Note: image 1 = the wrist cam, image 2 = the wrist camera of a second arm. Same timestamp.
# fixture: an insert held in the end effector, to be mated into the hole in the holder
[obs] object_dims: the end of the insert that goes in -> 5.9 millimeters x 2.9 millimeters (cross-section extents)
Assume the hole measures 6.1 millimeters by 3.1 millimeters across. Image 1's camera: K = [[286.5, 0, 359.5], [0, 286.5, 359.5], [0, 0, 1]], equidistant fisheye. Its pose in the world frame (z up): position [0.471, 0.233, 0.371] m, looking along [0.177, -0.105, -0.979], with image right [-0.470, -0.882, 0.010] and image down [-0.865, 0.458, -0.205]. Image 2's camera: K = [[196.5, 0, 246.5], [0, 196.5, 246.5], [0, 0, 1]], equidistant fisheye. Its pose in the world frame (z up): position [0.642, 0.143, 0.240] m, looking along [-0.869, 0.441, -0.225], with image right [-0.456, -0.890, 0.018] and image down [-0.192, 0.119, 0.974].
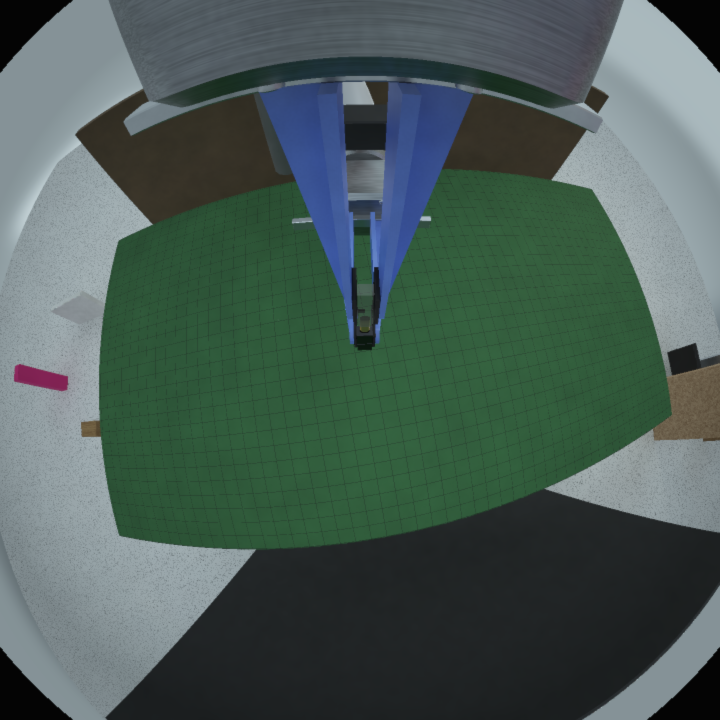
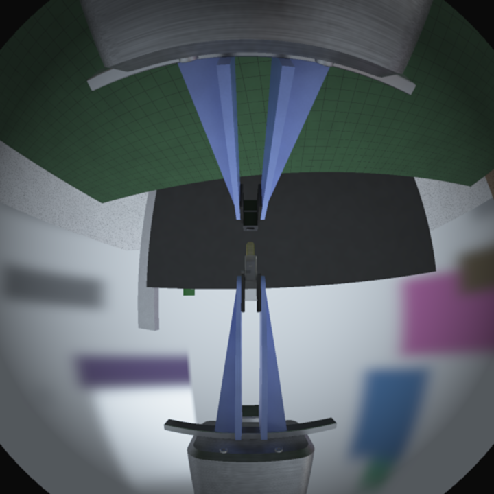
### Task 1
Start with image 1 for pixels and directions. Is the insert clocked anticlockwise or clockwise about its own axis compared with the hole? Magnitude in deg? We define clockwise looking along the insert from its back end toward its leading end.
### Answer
Unclear from this view: somewhere between 13.0° clockwise and 16.0° anticlockwise. I'd look again from closer, or from another side.

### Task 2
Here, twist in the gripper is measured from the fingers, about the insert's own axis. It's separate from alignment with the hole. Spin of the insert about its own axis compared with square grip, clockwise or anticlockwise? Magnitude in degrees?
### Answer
Can't tell exactly from this view: probably between 13.0° clockwise and 16.0° anticlockwise. A closer look or another angle would help.

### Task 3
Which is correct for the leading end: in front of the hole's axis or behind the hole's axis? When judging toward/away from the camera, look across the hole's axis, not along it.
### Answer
in front

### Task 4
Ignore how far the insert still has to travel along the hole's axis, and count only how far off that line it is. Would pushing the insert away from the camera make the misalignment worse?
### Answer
No

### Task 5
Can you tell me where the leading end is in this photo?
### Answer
(364, 330)

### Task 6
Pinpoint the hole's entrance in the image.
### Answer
(364, 330)

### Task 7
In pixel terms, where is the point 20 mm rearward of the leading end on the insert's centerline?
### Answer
(365, 313)

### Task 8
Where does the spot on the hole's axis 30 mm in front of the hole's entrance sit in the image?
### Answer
(364, 305)

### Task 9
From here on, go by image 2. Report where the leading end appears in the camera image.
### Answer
(250, 242)

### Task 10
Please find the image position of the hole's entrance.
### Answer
(250, 228)

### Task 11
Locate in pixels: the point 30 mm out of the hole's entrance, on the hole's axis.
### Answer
(250, 268)

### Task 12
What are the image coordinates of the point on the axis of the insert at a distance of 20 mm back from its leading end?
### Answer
(250, 268)

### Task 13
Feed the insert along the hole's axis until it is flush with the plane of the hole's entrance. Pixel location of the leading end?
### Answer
(250, 231)

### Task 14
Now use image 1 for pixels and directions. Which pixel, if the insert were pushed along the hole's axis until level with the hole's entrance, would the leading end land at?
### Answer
(364, 336)
